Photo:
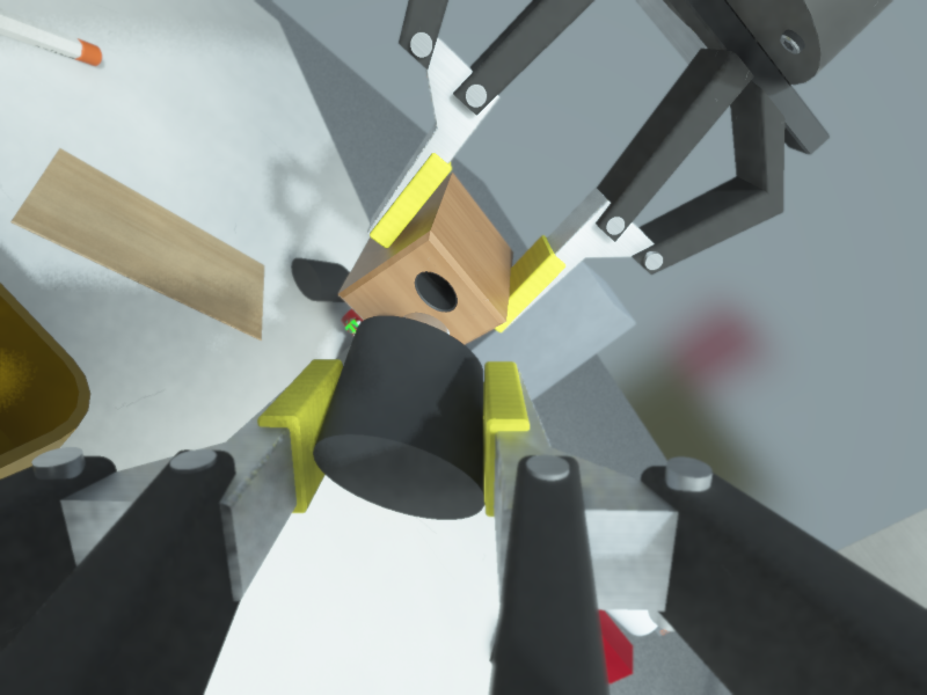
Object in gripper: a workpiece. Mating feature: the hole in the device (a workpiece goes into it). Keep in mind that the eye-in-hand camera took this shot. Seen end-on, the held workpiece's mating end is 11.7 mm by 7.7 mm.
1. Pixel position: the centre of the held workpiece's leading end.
(425, 328)
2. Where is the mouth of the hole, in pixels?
(436, 292)
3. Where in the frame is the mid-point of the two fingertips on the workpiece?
(414, 399)
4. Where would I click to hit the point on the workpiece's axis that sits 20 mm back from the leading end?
(416, 383)
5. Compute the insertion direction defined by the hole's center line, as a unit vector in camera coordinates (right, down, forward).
[0.12, -0.62, 0.78]
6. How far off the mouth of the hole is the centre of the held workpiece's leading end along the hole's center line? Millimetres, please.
15.0 mm
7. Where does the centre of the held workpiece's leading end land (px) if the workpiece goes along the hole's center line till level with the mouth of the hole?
(436, 292)
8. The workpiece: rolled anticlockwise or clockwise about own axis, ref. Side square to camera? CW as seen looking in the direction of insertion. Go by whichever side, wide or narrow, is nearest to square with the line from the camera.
clockwise
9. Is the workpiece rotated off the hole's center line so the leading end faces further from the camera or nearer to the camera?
further
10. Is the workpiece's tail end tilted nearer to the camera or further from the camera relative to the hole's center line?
nearer
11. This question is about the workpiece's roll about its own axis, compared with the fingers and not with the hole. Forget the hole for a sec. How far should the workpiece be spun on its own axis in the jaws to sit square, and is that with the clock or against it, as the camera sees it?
28 degrees against the clock
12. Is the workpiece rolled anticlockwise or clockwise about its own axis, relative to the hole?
anticlockwise
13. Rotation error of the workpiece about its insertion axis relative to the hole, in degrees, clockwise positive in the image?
-24
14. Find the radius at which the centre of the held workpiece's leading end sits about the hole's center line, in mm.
0.0 mm
